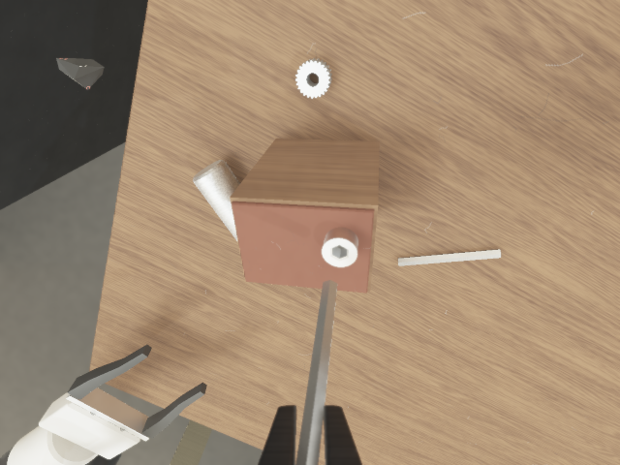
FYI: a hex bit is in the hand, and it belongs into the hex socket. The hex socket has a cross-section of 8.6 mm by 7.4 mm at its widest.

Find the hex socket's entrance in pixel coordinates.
[339, 253]
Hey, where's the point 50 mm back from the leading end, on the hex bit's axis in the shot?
[317, 387]
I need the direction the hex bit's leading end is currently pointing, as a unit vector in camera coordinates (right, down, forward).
[0.14, -0.64, 0.75]
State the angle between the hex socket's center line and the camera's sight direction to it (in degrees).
37.1 degrees
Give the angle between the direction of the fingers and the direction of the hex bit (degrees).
11.0 degrees
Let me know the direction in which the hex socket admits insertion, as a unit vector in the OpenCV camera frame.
[0.17, -0.56, 0.81]
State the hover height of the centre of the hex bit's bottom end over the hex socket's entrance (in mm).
18.3 mm
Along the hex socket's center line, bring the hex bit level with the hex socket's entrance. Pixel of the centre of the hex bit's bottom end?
[334, 260]
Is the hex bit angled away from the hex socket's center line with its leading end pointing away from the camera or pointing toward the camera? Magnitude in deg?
toward, 5.5 degrees
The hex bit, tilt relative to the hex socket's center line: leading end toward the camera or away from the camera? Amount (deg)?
toward, 5.5 degrees
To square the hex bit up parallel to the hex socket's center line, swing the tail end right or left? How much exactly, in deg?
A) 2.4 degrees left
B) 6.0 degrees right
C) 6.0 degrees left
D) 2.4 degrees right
A
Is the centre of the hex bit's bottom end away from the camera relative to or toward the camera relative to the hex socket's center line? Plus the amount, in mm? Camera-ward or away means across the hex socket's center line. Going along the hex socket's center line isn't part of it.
away, 5.5 mm
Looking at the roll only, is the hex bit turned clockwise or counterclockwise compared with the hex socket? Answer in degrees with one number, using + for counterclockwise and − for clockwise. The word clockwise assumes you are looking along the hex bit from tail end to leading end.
-1.7
